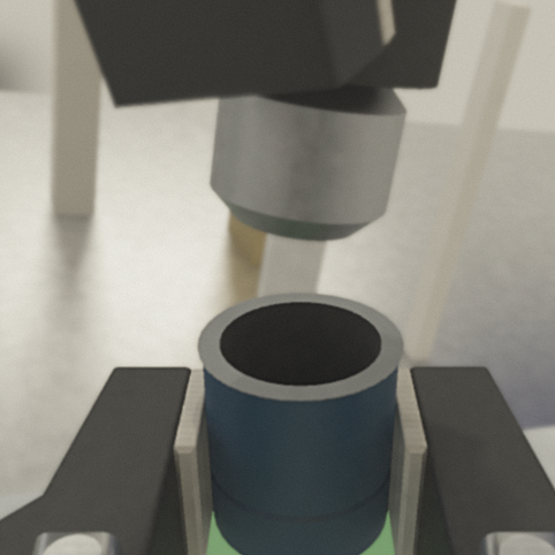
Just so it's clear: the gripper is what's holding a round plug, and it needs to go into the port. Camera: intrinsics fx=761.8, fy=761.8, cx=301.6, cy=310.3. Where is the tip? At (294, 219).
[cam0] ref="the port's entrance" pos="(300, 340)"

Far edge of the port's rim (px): (300, 302)
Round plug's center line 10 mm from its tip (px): (311, 111)
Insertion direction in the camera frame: [0.00, 0.88, 0.48]
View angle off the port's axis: 58.9°
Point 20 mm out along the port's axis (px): (300, 156)
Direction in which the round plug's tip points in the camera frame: [-0.15, 0.90, 0.40]
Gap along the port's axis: 14.9 mm
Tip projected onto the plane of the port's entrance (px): (294, 355)
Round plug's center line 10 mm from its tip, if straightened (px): (293, 112)
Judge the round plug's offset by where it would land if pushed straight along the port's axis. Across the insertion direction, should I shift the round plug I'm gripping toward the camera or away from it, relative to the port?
I should shift it away from the camera.
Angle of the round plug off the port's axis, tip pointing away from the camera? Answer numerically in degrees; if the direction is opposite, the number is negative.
-5.1
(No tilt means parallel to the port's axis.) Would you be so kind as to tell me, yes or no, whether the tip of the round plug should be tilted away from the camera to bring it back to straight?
Yes
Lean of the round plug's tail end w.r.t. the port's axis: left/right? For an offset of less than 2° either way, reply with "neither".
Right
